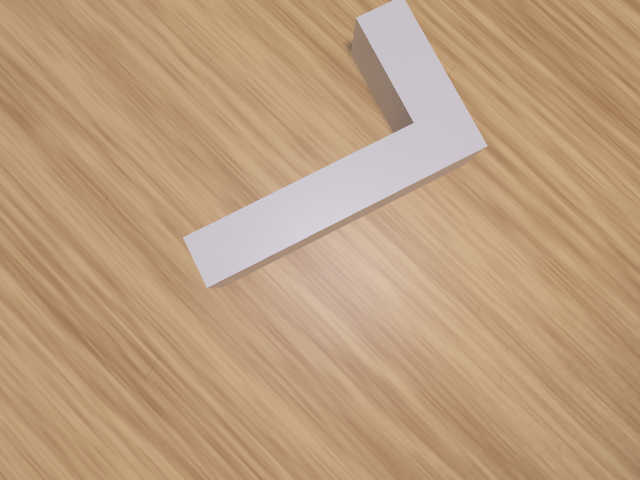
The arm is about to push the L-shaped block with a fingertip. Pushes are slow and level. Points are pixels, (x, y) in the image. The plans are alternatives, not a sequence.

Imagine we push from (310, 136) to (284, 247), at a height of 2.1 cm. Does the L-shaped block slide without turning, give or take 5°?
No

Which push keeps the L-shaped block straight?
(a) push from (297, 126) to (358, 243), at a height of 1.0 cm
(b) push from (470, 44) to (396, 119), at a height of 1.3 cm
(b)

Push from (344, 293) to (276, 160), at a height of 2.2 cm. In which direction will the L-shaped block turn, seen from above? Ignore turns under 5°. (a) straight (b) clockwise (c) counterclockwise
b
